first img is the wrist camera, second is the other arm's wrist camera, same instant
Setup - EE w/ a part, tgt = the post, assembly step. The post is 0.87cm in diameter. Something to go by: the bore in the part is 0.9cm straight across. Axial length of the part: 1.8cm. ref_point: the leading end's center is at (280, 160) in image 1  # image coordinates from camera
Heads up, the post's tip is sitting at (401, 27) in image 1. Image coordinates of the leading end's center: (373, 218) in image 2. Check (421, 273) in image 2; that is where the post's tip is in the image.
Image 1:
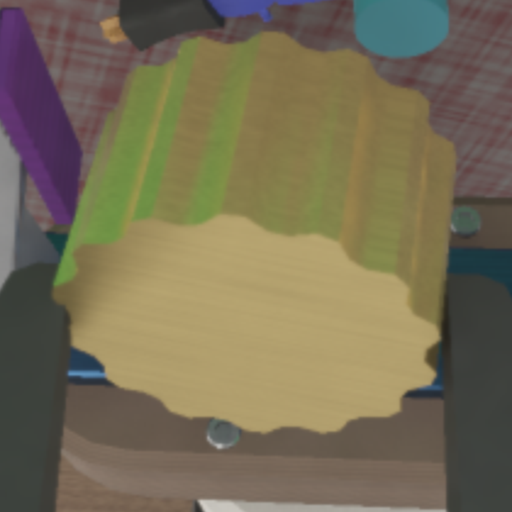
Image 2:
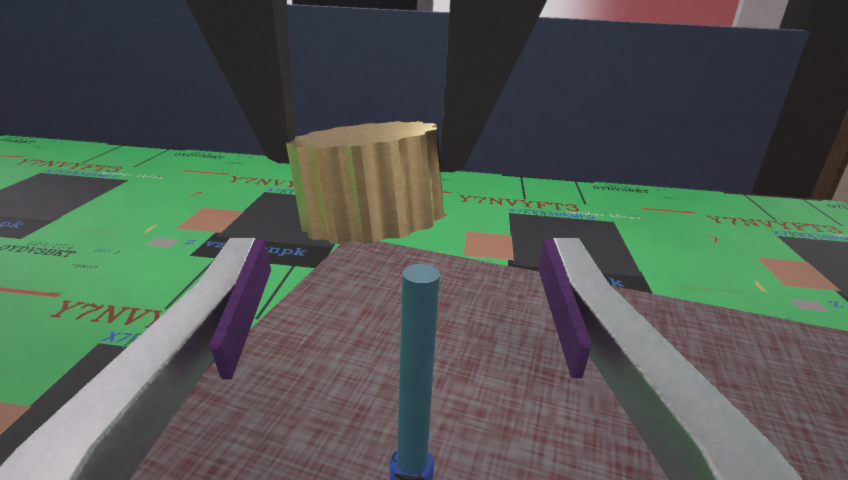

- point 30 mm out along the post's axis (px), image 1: (412, 321)
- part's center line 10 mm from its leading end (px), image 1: (262, 252)
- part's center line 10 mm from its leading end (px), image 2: (367, 173)
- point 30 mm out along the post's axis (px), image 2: (427, 145)
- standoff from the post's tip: 13.9 mm
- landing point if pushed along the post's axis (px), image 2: (373, 274)
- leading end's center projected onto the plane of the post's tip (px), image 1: (283, 35)
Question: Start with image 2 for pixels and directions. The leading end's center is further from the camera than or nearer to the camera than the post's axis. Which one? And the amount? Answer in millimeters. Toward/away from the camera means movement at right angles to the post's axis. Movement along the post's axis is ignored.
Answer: 0.9 mm nearer
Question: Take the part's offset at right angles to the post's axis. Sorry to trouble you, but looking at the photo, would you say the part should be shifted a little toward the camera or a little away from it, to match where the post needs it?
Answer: away
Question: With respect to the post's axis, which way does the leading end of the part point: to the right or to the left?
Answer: right
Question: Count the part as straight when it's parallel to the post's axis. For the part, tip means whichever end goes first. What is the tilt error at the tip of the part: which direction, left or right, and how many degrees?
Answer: Right, 7°
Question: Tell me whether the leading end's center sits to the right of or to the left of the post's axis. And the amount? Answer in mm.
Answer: 10.8 mm left
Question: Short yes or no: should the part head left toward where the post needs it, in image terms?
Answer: No
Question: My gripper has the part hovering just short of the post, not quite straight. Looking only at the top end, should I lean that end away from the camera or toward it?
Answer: Toward the camera.
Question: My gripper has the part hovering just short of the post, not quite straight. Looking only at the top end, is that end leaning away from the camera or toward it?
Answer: Away from the camera.
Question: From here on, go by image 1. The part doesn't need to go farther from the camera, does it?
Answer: No, it doesn't.
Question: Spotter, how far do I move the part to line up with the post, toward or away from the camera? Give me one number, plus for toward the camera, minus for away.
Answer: +0.9 mm
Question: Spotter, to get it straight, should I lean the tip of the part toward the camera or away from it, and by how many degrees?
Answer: Toward the camera, 7°
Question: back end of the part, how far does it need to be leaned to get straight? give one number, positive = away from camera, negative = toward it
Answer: +7°
